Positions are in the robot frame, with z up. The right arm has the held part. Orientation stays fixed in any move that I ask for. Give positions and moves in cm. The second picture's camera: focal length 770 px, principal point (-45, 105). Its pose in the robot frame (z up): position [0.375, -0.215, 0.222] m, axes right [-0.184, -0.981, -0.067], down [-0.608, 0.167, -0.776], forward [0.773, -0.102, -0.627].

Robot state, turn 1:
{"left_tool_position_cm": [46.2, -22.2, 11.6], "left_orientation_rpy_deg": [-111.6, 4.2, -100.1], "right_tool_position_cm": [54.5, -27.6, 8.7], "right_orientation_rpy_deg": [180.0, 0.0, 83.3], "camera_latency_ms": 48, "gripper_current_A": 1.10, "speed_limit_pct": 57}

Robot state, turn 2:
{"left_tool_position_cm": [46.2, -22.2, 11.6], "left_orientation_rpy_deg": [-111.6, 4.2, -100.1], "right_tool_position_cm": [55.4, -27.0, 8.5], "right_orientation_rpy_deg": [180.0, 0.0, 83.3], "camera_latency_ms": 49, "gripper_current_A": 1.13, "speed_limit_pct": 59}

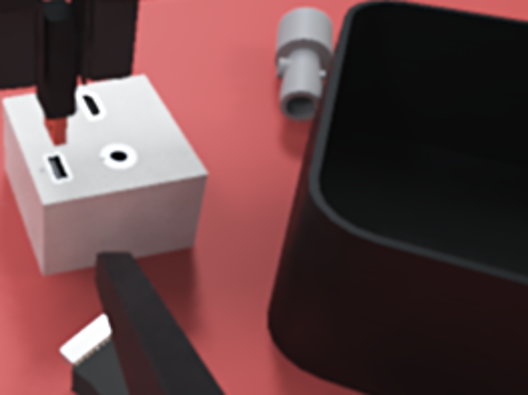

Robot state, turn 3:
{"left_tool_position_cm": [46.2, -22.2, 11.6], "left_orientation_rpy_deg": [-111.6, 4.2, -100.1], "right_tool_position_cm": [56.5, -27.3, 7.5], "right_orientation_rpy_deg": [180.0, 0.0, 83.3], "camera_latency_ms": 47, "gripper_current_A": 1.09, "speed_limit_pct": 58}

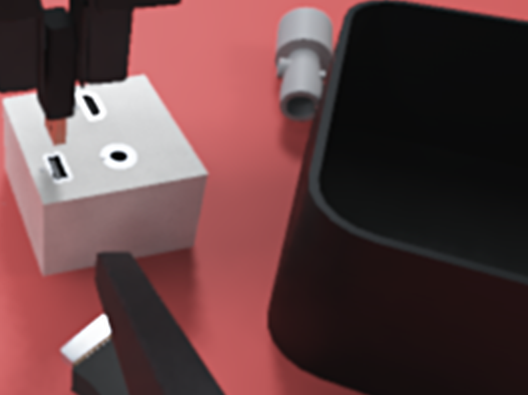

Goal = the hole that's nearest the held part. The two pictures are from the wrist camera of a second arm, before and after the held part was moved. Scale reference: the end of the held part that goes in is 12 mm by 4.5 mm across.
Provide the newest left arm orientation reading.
[-111.6, 4.2, -100.1]
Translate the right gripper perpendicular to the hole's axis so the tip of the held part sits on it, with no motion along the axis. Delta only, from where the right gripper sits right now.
[-0.5, 0.0, 0.0]
